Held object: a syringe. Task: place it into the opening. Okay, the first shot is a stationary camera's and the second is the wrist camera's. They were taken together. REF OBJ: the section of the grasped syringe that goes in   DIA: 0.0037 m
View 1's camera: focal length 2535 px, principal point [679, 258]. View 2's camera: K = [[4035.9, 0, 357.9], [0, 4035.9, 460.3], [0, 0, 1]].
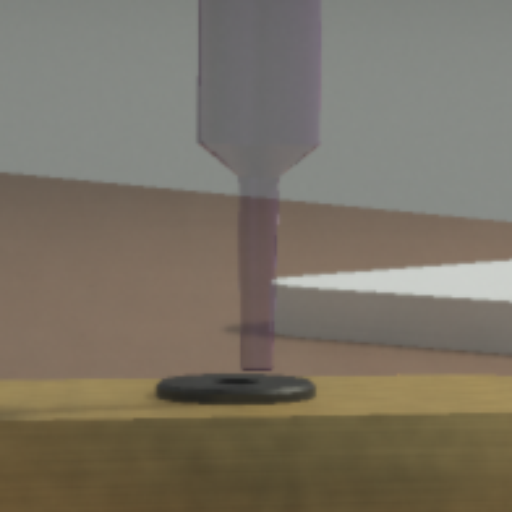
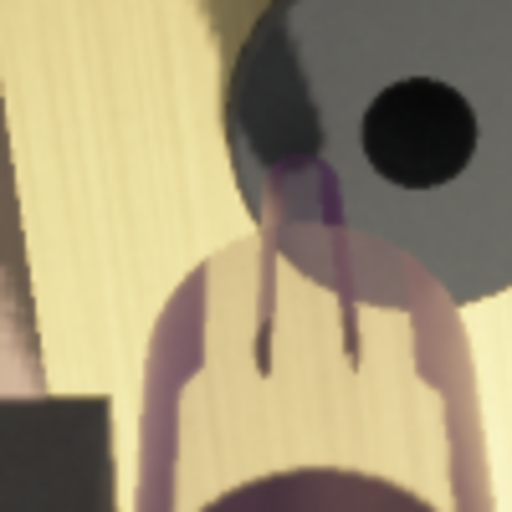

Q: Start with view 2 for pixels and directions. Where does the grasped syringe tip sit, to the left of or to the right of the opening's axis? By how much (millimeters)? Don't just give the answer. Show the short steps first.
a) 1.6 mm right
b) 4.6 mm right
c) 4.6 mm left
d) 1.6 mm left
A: Tip at [302, 190], opening at [419, 133]
Gap along the axis ≈ 1.6 mm
Pushed straight in, it lands at [301, 177]
Its miss has a component of 120.1 px left
Scale that way ≈ 25.99 px/mm
Offset = 120.1 / 25.99 = 4.6 mm
Answer: c
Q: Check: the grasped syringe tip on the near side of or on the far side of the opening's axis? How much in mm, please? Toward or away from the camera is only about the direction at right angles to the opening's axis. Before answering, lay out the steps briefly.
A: View 2: tip at [302, 190], opening at [419, 133]
View 1: tip at [256, 369], opening at [236, 381]
Let g be the gap along the axis, d the offset away from view 2's camera, and s the offset to the right in view 2
s ≈ -4.6 mm
In view 2 it looks 1.7 mm out along the axis: 0.3 g + 0.95 d + 0.05 s = 1.7
In view 1 it looks 1.1 mm out along the axis: 0.99 g + 0.01 d + 0.11 s = 1.1
Solving: g = 1.6 mm, d = 1.5 mm
Answer: 1.5 mm to the far side
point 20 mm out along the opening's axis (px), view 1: [238, 168]
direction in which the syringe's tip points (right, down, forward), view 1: [-0.02, 1.00, 0.05]
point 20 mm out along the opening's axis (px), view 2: [438, 308]
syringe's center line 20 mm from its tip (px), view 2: [309, 373]
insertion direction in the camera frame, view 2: [-0.02, -0.37, 0.93]
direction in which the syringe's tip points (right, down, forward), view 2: [-0.02, -0.37, 0.93]
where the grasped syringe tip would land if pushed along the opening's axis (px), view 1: [256, 386]
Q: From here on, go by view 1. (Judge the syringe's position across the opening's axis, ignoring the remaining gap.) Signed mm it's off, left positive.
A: -1.9 mm
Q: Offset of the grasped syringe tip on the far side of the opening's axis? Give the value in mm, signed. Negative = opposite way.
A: -4.5
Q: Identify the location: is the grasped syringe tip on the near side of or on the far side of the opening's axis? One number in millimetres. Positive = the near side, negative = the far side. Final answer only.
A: 4.5
